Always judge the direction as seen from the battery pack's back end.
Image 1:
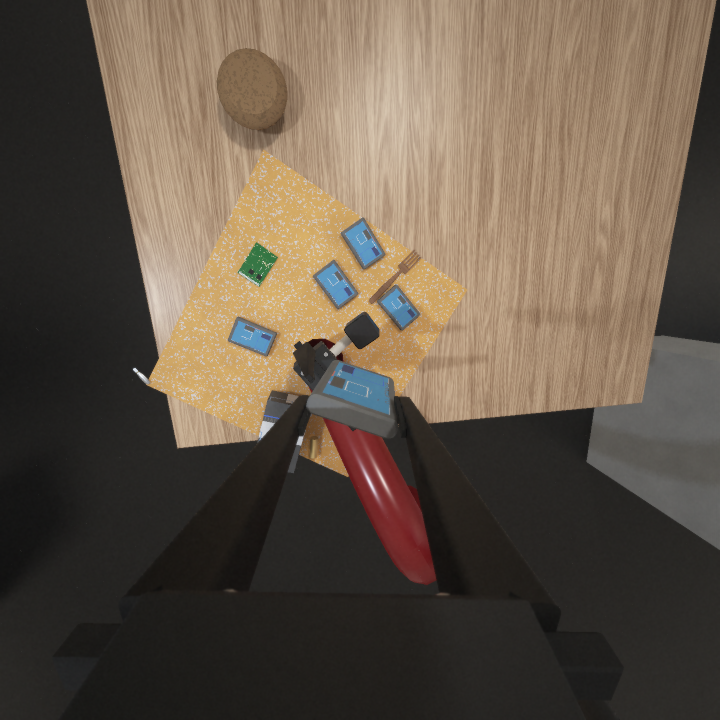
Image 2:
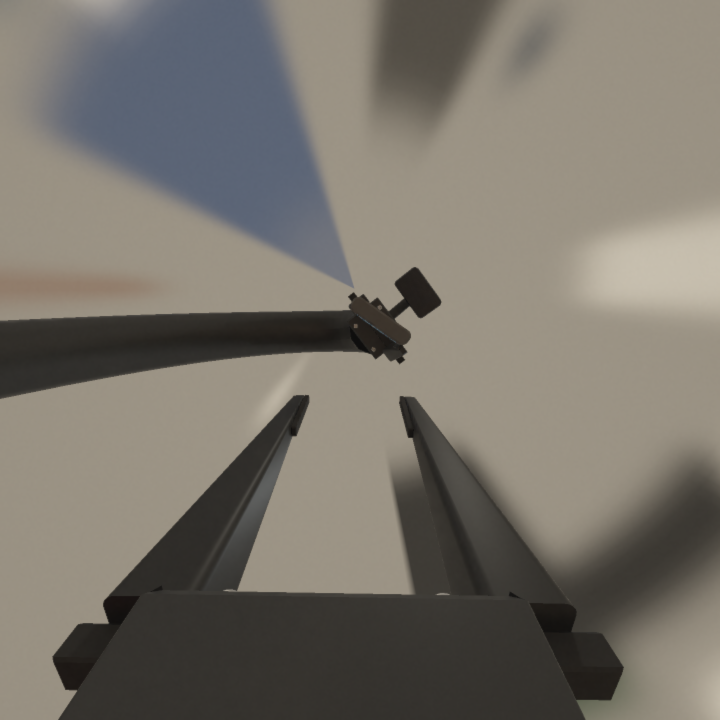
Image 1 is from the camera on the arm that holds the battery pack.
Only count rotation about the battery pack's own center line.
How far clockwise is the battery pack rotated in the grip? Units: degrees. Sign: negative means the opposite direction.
17.3
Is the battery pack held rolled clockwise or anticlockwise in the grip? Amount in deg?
Clockwise, 17.3°
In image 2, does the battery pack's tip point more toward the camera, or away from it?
Toward
